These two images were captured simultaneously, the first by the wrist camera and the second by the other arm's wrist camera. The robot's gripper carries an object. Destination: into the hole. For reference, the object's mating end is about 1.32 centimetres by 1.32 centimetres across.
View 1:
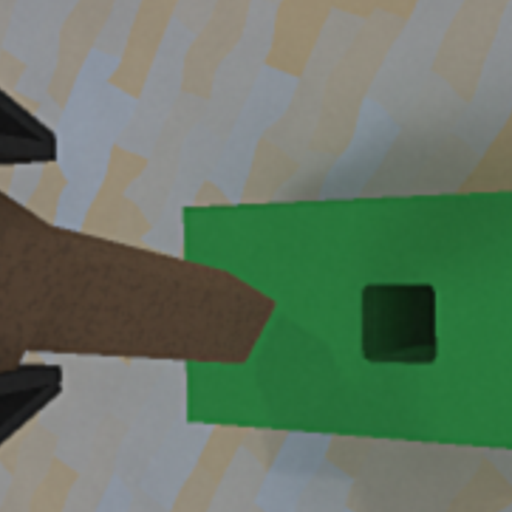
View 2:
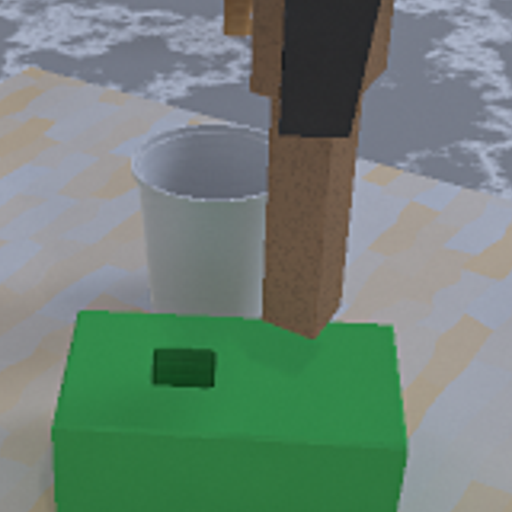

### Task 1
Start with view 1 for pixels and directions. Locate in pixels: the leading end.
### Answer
[234, 316]
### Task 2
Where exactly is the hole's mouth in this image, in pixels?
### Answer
[398, 323]
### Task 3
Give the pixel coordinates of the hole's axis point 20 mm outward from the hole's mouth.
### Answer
[357, 332]
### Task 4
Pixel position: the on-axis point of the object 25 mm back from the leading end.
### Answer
[155, 304]
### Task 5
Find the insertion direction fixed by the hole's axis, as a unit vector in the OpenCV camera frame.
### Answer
[0.42, -0.03, 0.91]
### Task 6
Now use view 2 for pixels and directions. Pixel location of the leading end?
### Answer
[301, 313]
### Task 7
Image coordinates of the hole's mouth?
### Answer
[183, 366]
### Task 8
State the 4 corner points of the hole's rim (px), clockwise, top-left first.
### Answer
[153, 346], [216, 349], [214, 388], [148, 384]
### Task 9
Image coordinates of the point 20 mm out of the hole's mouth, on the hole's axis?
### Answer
[185, 294]
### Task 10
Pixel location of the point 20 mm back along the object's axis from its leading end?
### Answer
[306, 241]
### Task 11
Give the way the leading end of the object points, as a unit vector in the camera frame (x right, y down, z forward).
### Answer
[0.09, 0.67, 0.73]
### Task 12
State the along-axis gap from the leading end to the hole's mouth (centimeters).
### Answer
1.79 cm
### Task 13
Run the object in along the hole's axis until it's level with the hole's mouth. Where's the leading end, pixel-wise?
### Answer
[294, 378]
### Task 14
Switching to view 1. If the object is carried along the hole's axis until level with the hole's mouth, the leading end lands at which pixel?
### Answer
[280, 310]
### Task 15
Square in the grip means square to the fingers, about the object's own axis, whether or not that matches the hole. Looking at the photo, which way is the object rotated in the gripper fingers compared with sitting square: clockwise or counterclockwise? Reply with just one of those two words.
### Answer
clockwise
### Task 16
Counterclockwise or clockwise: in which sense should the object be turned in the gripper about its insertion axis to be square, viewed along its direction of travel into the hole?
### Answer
Counterclockwise
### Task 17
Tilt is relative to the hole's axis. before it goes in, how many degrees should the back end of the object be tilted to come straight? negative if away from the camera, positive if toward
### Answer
-3°
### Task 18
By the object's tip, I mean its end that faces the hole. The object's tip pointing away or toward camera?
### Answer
away
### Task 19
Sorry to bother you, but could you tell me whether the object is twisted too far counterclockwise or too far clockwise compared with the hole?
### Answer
Clockwise
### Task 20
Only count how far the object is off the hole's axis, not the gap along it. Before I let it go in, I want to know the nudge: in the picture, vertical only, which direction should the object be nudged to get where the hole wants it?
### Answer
Down
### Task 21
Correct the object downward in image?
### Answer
Yes
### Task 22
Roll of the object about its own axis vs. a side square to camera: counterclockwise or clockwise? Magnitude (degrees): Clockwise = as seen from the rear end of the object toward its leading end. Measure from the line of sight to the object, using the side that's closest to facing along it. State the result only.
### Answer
Clockwise, 21 degrees
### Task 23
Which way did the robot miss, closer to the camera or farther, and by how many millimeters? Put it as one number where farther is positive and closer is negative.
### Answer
+24.9 mm
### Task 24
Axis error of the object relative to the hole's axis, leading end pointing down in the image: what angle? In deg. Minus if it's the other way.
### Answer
8
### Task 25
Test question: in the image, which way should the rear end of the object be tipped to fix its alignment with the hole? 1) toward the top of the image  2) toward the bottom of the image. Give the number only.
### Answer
2
